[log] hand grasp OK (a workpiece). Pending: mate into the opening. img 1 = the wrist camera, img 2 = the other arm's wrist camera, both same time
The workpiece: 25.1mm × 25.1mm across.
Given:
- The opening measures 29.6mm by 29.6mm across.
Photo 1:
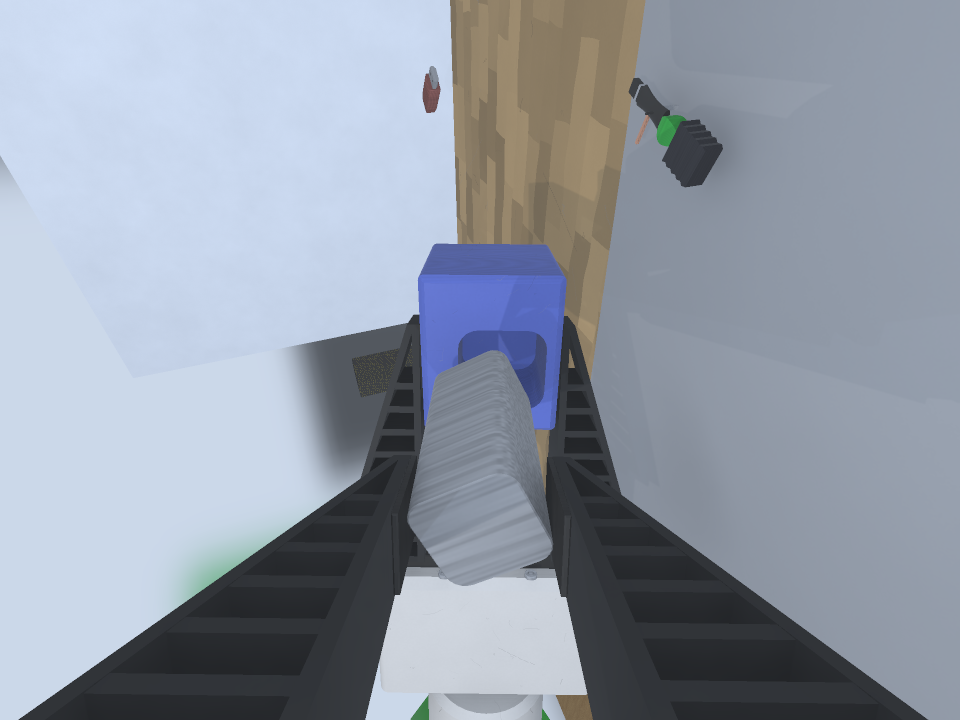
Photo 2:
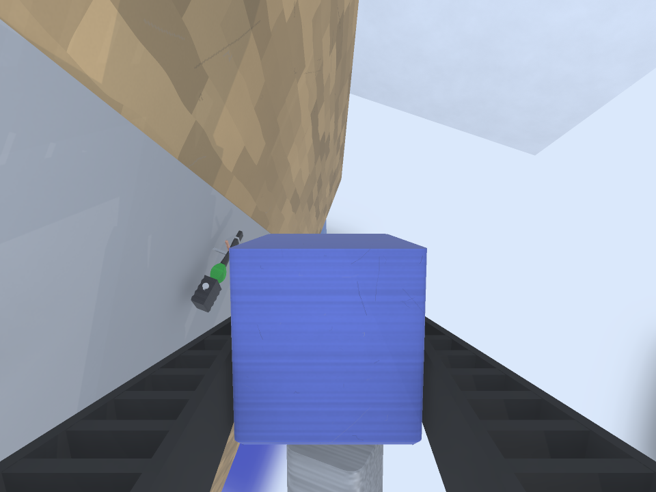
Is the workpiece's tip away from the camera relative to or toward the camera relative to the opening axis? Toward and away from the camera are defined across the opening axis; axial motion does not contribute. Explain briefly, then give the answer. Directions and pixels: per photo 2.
Photo 2: leading end at (336, 435), opening at (316, 397)
Photo 1: leading end at (482, 393), opening at (501, 371)
Let g be the gap along the axis, d the offset away from photo 2's camera, and s the offset to the right in photo 2
s ≈ 6.5 mm
In photo 2 it looks 11.1 mm out along the axis: 0.87 g - 0.49 d + 0.02 s = 11.1
In photo 1 it looks 6.5 mm out along the axis: 0.44 g - 0.9 d - 0.08 s = 6.5
Solving: g = 11.3 mm, d = -2.3 mm
Answer: toward

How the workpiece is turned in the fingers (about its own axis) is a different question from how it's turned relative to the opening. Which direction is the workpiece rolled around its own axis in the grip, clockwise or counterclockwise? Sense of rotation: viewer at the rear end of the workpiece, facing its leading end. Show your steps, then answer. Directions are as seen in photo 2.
Across its leading end, its midline runs from (302, 424) to (374, 448)
Square in the fingers, that would run from (296, 435) to (376, 435)
So it's rolled about 27° counterclockwise
Answer: counterclockwise

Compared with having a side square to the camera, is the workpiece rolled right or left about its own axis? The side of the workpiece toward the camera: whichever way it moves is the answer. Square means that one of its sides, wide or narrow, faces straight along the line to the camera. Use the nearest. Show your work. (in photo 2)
Across its leading end, its midline runs from (302, 424) to (374, 448)
Square to the camera, that would run from (296, 434) to (376, 436)
So it's rolled about 25° left
Answer: left

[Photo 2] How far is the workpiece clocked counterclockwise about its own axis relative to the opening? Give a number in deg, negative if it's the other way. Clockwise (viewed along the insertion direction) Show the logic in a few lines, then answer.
Across its leading end, its midline runs from (302, 424) to (374, 448)
Matched to the opening, that would run from (296, 435) to (376, 435)
So it's rolled about 27° counterclockwise
Answer: +27

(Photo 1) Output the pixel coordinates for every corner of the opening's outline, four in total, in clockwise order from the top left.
(457, 330), (548, 331), (543, 409), (458, 409)

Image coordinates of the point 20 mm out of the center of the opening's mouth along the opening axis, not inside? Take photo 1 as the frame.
(503, 400)

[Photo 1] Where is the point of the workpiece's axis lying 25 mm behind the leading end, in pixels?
(482, 436)

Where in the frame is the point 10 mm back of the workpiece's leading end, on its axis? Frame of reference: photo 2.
(336, 465)

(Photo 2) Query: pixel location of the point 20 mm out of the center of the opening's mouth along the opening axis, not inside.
(316, 456)

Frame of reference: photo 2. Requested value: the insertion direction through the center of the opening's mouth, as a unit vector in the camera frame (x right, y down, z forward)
[0.00, -1.00, -0.10]

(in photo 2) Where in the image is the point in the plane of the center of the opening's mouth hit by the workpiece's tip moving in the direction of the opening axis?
(336, 401)

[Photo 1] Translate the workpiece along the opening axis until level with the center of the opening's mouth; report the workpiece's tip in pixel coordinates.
(482, 377)

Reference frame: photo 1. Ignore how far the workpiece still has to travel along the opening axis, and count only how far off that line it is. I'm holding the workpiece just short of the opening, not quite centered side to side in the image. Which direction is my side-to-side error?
Leftward.
